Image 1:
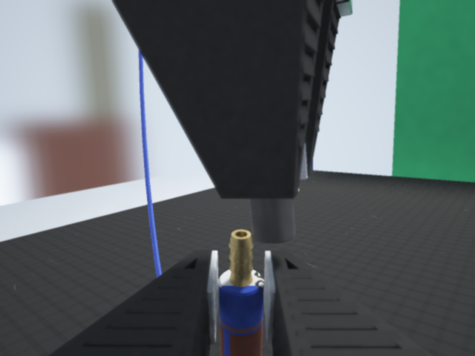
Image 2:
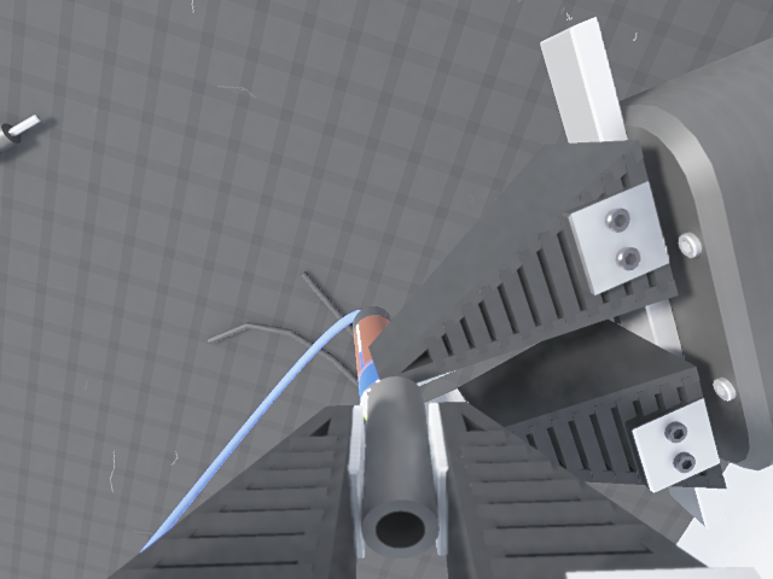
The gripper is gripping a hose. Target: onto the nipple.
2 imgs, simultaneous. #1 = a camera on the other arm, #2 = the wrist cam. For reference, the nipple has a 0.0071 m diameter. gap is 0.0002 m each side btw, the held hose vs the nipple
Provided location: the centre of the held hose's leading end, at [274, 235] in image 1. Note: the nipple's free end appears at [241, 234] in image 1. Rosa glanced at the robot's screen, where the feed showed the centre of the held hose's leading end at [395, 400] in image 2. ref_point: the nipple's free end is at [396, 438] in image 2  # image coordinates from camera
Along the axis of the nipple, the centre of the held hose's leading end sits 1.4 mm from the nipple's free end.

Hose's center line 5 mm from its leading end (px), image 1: [272, 218]
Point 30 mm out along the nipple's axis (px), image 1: [241, 130]
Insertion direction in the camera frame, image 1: [0.00, 0.94, 0.33]
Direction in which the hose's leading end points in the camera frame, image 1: [0.10, 0.97, 0.20]
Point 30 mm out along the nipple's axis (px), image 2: [415, 534]
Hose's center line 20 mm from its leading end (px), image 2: [398, 466]
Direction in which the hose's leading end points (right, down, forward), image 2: [-0.01, -0.39, 0.92]
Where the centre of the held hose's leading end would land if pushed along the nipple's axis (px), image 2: [395, 397]
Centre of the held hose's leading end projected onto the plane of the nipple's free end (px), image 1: [273, 240]
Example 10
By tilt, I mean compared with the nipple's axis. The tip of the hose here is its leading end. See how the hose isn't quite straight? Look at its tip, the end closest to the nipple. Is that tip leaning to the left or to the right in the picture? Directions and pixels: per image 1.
Right
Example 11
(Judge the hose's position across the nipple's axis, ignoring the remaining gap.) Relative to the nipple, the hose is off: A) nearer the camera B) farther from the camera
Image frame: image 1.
A
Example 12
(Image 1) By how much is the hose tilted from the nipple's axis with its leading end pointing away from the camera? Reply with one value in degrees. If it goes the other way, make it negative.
-7
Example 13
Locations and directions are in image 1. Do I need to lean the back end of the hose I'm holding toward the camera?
Yes.
